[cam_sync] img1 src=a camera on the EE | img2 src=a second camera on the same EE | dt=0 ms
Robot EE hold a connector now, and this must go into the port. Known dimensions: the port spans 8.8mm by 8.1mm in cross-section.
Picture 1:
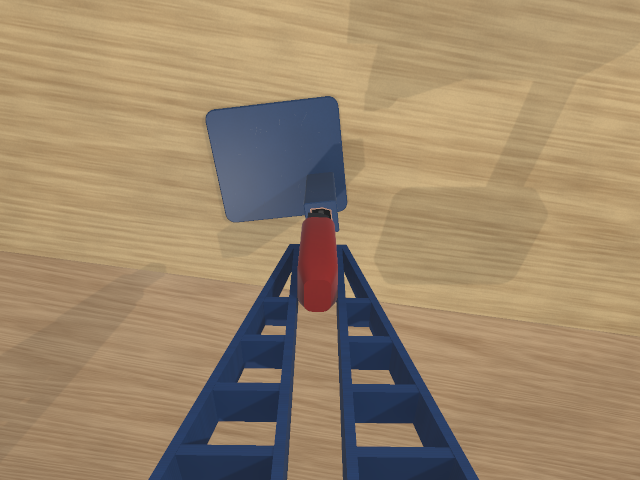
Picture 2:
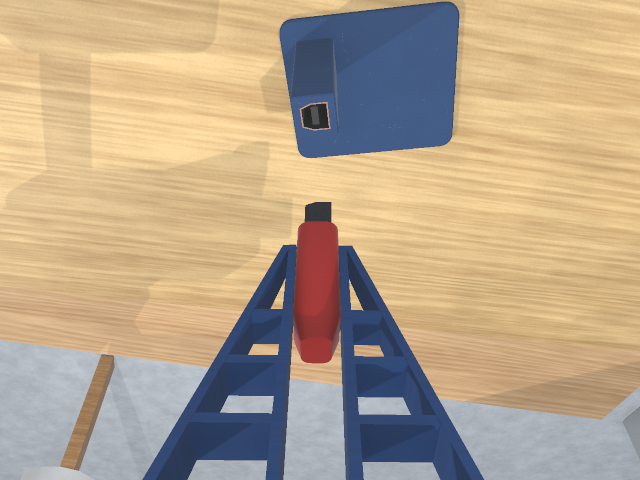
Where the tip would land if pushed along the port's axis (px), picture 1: (318, 192)
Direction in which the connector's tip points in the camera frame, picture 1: [0.00, -0.41, 0.91]
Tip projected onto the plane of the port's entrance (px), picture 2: (319, 148)

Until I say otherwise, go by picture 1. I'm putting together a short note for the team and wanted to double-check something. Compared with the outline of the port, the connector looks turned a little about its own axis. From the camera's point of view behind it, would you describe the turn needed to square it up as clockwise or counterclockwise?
Counterclockwise

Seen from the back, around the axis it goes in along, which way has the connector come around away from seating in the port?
Clockwise
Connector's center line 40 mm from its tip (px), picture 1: (317, 280)
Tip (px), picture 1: (318, 223)
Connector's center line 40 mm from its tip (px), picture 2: (316, 321)
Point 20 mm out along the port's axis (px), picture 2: (314, 151)
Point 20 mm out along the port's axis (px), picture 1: (321, 237)
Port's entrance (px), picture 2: (314, 116)
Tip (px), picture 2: (318, 212)
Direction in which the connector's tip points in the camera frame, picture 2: [0.01, -0.67, 0.74]
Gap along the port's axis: 33.9 mm
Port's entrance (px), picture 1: (321, 218)

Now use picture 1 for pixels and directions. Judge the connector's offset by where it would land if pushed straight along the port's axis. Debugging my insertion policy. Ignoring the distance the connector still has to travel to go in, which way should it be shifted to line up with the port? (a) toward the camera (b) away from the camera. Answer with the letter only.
b

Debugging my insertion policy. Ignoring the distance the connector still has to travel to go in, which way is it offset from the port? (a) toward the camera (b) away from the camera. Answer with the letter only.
a

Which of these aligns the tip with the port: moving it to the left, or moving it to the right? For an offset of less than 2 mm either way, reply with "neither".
neither

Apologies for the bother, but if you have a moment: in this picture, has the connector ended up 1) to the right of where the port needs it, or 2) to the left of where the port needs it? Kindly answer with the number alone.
2
